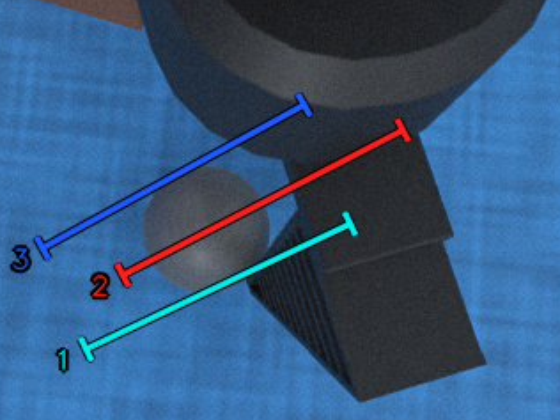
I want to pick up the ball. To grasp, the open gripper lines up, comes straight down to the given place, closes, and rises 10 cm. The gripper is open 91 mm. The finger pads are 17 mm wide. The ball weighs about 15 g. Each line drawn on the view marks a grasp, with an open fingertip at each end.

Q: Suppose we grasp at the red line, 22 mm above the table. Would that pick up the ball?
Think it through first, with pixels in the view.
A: Open fingertips: (122, 275) and (402, 130)
Way in: clear.
The fingers overlap it by 14 mm from their tips.
Width at the pads: 34 mm
Once gripped, the pads press on it about 10° from head-on.
Weight: about 15 g
Center of mass: (206, 230), 1 mm horizontally from the middle of where it's gripped
The pads can hold that.
Answer: Yes
